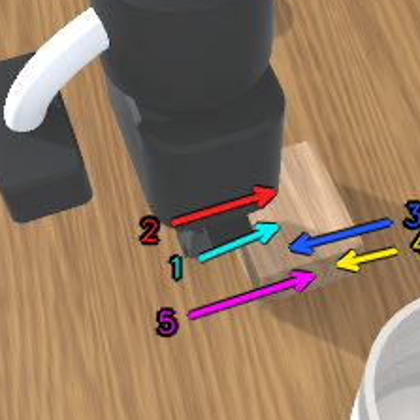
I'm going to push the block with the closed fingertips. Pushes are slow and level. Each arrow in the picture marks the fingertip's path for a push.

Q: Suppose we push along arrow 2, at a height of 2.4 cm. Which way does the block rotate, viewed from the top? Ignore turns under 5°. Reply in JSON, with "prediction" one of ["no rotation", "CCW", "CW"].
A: {"prediction": "CW"}
